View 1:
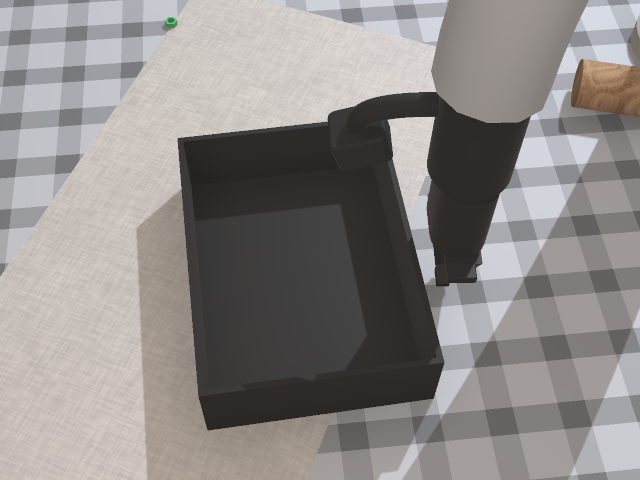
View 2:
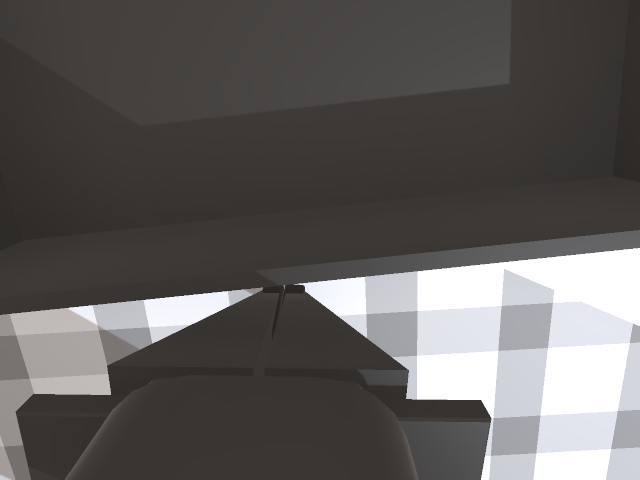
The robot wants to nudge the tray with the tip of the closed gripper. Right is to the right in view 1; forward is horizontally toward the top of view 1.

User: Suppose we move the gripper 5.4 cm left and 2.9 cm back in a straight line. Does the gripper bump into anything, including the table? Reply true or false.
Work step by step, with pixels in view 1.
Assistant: Path of the gripper's tip: (441, 278) to (369, 313)
Height above the table: 0.4 cm to 0.4 cm
After 1.2 cm, a finger hits the tray at (421, 276).
Answer: true
